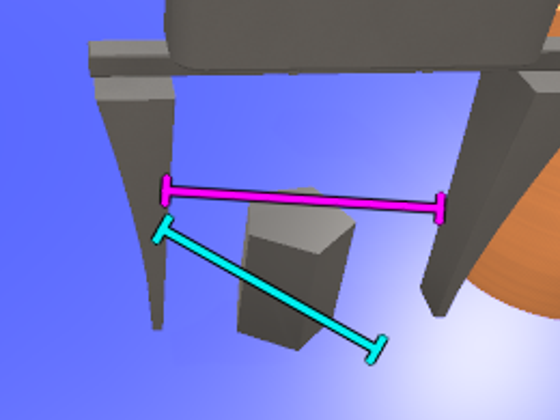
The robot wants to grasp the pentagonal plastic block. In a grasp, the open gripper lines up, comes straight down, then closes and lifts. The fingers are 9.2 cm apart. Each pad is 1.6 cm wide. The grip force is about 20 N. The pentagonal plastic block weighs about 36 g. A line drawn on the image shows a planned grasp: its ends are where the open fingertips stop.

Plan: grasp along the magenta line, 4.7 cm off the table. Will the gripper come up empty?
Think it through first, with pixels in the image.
Open fingertips: (165, 190) and (440, 208)
Way in: clear.
Between the pads: nothing. They close 0.2 cm short of it.
Answer: Yes.
